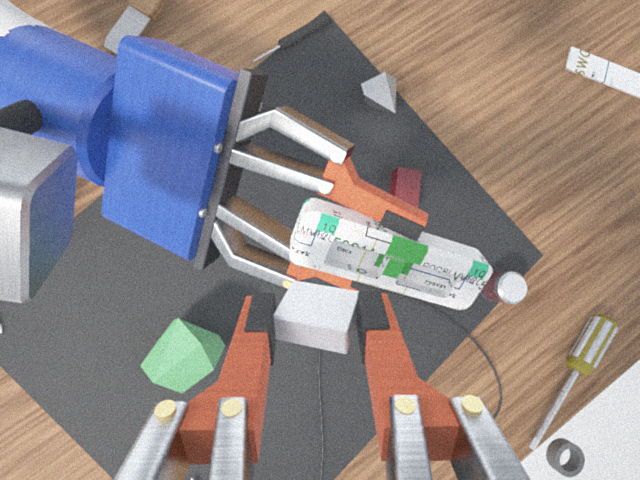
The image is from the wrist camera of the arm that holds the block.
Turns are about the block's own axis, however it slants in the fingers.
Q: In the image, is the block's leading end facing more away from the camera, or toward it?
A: Away
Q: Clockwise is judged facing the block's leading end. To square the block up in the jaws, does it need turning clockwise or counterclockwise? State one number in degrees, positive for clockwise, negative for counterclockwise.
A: 0
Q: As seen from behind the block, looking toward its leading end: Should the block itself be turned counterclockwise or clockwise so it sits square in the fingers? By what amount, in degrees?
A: 0°
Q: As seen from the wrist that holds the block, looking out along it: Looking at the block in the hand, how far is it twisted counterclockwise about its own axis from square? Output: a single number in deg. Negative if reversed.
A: 0
